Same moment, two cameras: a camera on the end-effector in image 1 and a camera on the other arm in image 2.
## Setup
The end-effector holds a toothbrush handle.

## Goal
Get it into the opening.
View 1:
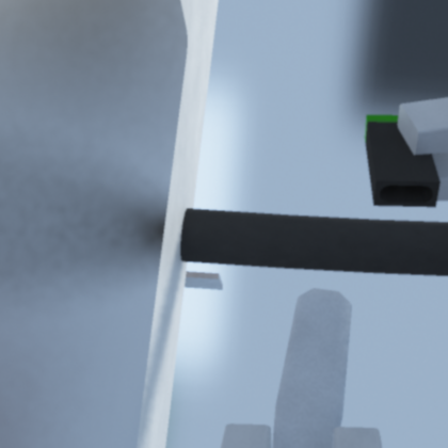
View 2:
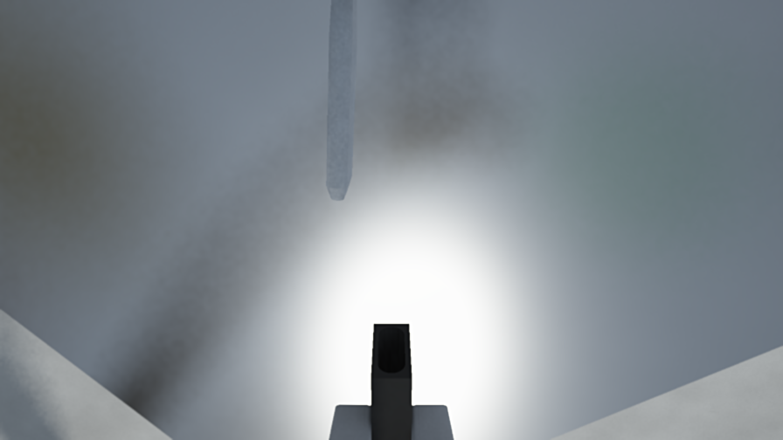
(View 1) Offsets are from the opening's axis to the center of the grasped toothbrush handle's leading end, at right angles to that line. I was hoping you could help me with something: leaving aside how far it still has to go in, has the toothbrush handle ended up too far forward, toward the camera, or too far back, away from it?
back
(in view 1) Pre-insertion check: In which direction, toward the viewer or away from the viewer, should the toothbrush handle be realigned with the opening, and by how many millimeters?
Toward the viewer, 9.3 mm
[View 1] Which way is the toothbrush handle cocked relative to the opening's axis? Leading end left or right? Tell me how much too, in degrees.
Right, 6°
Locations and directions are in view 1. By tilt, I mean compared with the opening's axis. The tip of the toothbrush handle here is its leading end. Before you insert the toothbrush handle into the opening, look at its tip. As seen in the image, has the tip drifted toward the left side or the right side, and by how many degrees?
The right side, 6 degrees
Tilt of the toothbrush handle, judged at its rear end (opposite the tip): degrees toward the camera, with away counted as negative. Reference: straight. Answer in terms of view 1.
5°
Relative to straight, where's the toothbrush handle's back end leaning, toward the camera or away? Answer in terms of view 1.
It's leaning toward the camera.
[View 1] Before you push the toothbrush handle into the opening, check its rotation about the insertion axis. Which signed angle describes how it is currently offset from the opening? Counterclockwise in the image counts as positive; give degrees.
-2°
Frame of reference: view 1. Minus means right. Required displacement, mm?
-26.0 mm
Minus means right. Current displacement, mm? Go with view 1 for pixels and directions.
26.0 mm
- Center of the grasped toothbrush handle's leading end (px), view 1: (325, 293)
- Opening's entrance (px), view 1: (406, 194)
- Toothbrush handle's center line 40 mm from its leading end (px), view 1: (307, 418)
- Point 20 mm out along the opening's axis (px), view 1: (415, 237)
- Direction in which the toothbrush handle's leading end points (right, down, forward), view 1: [0.14, -0.51, 0.85]
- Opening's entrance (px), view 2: (391, 348)
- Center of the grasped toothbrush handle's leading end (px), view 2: (339, 195)
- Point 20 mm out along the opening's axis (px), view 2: (391, 277)
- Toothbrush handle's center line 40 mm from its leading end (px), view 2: (344, 26)
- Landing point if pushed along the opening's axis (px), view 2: (344, 290)
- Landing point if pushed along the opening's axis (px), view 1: (324, 226)
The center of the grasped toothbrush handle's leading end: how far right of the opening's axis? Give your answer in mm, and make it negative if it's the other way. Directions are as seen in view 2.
-11.7
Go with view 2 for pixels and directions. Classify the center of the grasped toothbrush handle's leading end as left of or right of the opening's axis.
Left
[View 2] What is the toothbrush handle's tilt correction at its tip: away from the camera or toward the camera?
The tip needs 6° away from the camera.
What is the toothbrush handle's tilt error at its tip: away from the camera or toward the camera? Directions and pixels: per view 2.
The tip is off by 6° toward the camera.
